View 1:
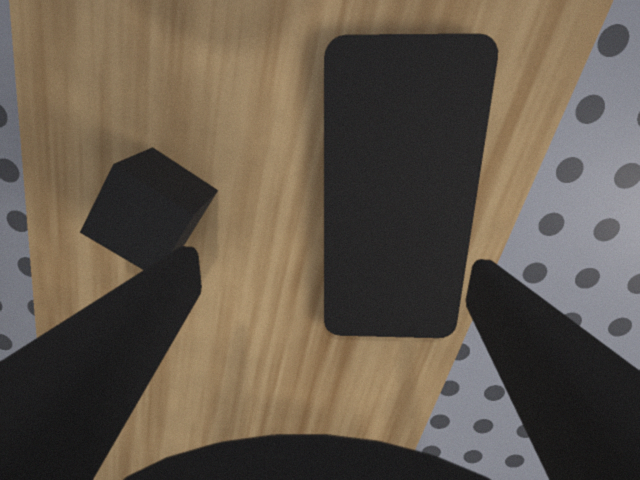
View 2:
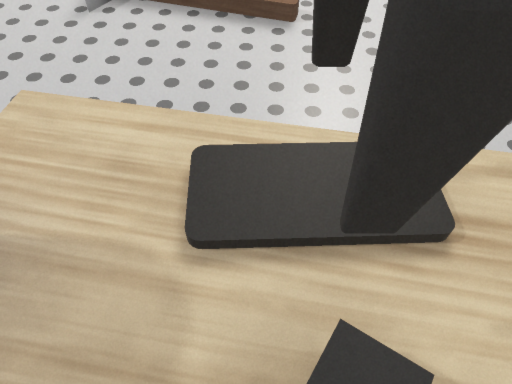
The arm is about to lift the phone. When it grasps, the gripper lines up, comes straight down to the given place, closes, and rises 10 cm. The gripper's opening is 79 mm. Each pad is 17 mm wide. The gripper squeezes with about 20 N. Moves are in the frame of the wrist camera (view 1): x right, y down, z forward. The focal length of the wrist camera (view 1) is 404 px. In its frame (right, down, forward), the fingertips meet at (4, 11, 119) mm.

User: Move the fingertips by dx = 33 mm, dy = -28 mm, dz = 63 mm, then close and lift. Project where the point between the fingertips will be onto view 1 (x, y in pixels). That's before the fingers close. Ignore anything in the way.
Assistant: (400, 202)

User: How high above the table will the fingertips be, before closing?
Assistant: 5 mm

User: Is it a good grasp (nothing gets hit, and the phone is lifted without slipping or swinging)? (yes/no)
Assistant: yes

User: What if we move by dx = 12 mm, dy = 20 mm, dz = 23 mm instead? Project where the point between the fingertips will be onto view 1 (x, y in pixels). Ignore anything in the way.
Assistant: (364, 328)

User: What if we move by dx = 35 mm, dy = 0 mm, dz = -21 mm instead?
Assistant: (481, 284)
